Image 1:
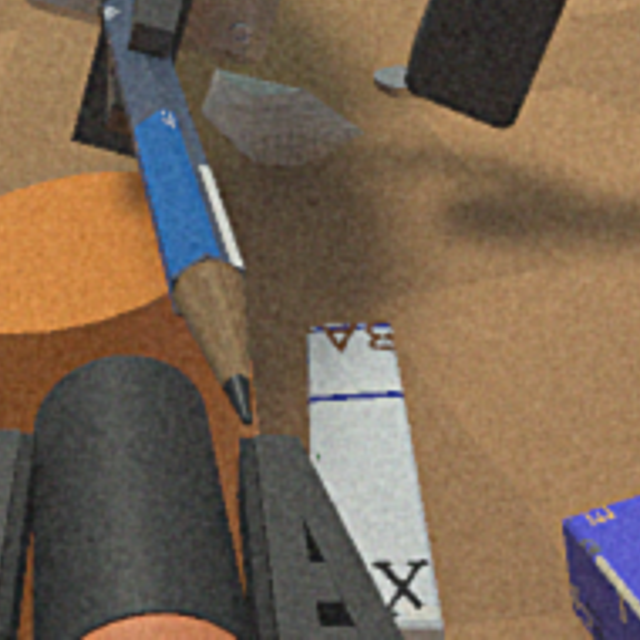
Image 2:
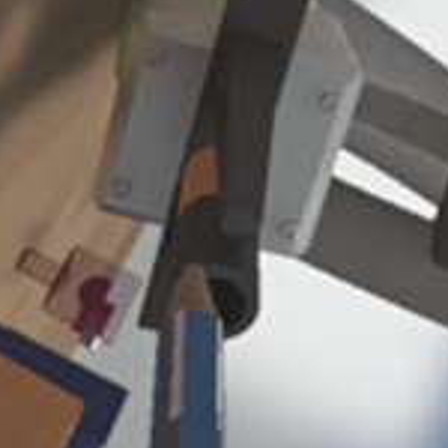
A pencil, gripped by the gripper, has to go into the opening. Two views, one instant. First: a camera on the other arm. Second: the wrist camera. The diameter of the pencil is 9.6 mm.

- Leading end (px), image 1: (247, 422)
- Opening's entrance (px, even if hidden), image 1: (120, 429)
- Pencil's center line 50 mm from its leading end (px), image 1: (161, 128)
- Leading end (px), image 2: (193, 253)
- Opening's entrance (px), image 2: (214, 303)
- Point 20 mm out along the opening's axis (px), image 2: (209, 387)
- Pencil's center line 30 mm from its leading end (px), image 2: (189, 401)
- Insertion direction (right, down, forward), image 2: [0.06, -0.42, 0.91]
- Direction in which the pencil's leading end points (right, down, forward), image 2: [0.02, -0.47, 0.88]
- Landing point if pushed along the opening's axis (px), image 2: (195, 230)
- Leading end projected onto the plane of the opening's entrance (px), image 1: (261, 478)
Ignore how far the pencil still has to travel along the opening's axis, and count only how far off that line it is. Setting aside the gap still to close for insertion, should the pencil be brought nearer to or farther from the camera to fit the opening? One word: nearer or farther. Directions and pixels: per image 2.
farther
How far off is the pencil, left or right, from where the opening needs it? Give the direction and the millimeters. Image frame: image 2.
3.9 mm left
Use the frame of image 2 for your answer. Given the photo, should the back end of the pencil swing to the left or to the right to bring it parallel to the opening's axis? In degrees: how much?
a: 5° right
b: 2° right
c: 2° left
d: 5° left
c
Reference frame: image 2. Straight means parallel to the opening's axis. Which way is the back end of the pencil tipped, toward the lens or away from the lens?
Away from the lens
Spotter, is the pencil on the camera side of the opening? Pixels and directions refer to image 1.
No
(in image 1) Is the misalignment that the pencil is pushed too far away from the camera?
Yes
